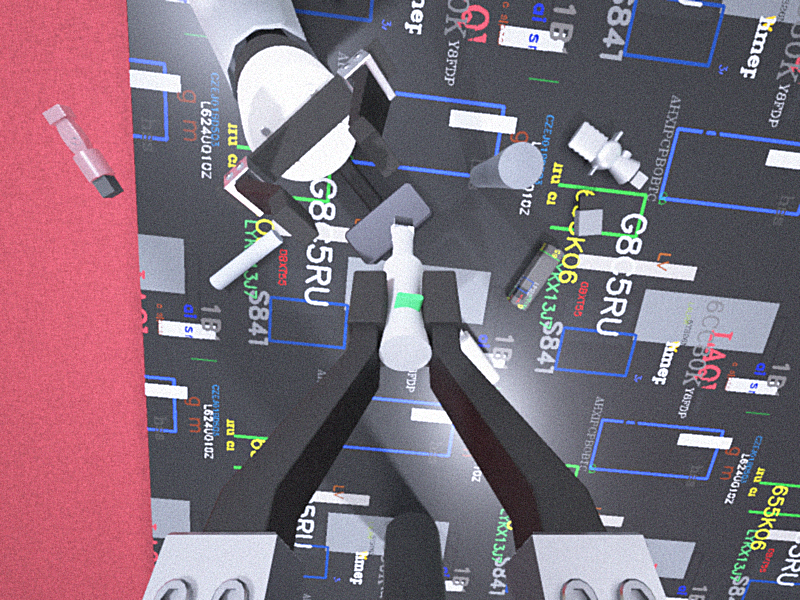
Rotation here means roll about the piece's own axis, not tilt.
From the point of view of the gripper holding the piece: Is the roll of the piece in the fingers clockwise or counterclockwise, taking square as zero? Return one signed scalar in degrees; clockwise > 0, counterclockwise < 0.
+11.0
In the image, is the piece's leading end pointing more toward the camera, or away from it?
away
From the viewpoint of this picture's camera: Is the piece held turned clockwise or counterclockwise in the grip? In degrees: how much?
clockwise, 11.0°
